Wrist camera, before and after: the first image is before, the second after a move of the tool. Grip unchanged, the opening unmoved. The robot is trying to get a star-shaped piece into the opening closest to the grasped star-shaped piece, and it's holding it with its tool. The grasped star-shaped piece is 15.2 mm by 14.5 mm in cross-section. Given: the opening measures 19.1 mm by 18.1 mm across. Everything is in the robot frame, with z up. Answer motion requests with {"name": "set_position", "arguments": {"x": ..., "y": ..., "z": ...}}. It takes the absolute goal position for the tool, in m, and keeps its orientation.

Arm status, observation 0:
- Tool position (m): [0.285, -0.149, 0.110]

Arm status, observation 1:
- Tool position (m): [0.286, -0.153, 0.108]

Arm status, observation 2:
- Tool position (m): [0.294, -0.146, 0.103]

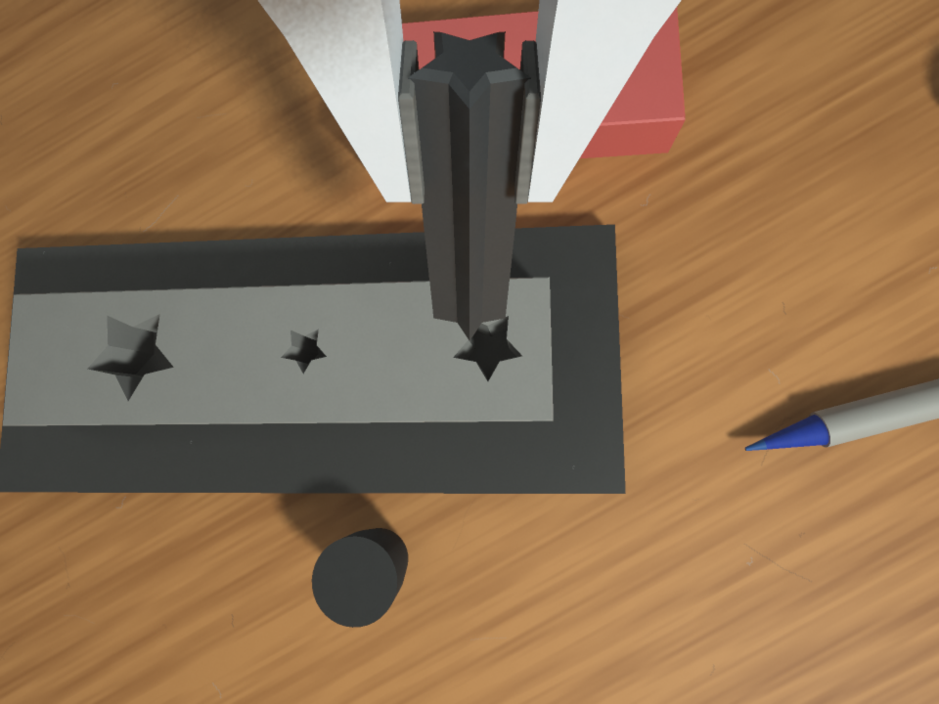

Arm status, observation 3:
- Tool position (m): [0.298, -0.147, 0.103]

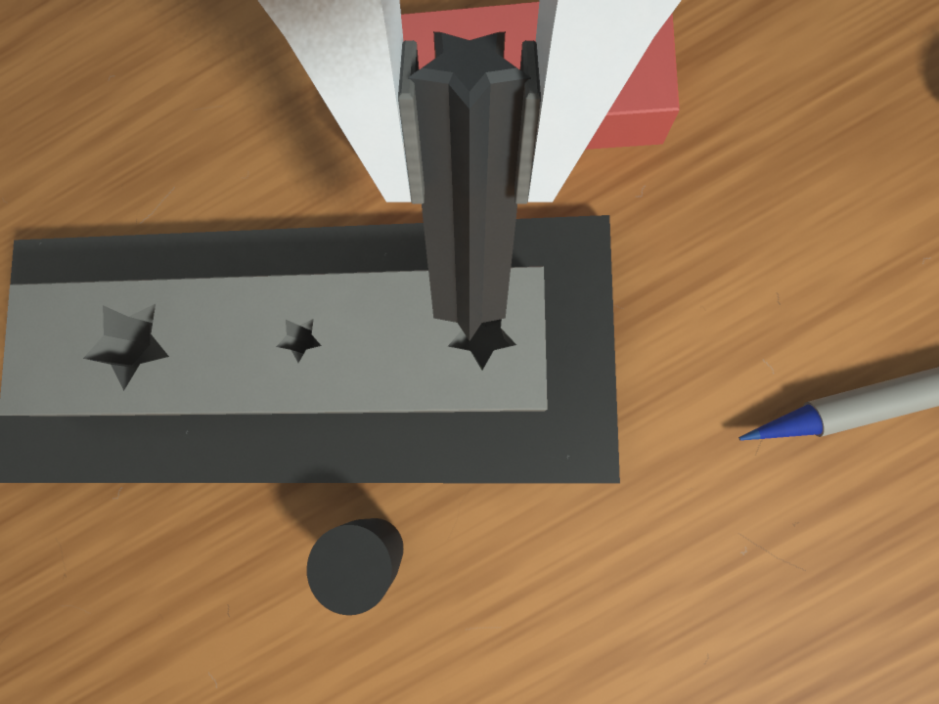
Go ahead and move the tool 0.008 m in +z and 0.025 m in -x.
{"name": "set_position", "arguments": {"x": 0.273, "y": -0.147, "z": 0.111}}

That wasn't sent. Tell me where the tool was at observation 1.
[0.286, -0.153, 0.108]
